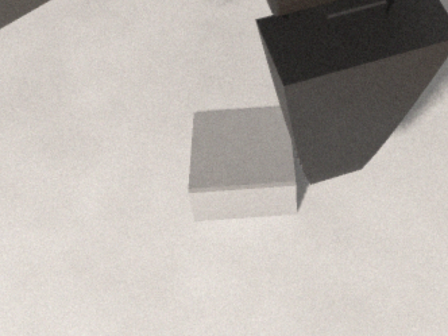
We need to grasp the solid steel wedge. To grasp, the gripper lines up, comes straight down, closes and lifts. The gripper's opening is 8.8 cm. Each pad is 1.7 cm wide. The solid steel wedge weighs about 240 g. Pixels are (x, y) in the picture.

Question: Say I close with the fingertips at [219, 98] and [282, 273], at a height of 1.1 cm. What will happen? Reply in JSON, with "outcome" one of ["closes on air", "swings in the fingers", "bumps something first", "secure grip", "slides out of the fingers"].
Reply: {"outcome": "slides out of the fingers"}
